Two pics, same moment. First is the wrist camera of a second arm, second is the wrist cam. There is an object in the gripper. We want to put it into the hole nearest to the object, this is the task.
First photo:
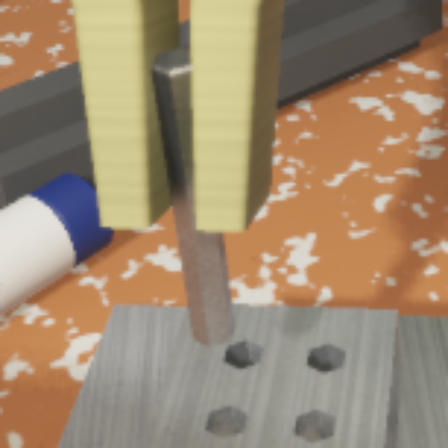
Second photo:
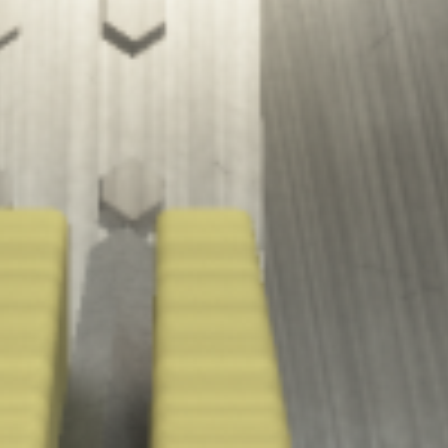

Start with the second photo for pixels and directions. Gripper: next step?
It's lined up and straight, so slide it straight in.
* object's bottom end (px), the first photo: [214, 334]
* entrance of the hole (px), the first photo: [226, 421]
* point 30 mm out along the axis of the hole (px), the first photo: [202, 247]
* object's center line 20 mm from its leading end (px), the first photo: [196, 208]
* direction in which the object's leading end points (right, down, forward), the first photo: [0.03, 0.82, 0.57]
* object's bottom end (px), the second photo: [124, 272]
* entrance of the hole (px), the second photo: [131, 201]
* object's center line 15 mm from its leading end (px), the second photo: [115, 360]
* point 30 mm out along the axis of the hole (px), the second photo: [116, 354]
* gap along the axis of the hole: 15.9 mm
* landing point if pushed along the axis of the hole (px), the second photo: [130, 201]
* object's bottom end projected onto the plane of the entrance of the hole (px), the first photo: [226, 421]
